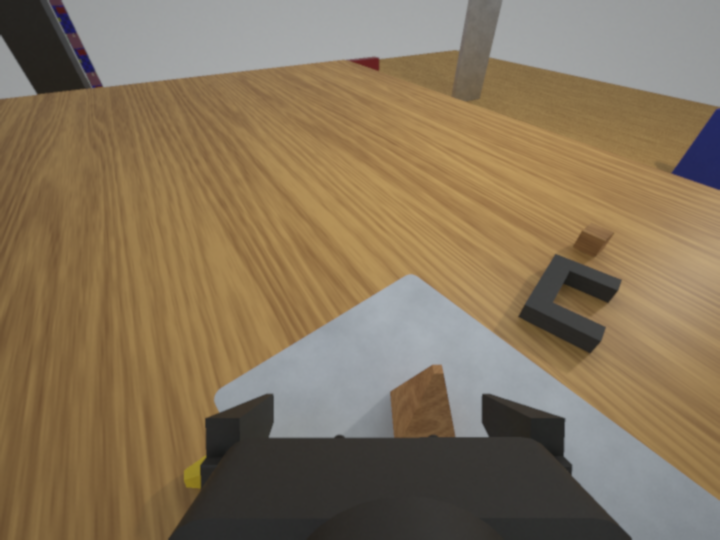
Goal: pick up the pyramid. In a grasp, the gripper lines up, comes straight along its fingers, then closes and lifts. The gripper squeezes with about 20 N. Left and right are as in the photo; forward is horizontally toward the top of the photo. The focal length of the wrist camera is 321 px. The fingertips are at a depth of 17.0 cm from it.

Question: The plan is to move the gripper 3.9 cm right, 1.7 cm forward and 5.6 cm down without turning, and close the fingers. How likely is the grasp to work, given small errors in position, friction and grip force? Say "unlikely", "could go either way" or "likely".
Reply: could go either way
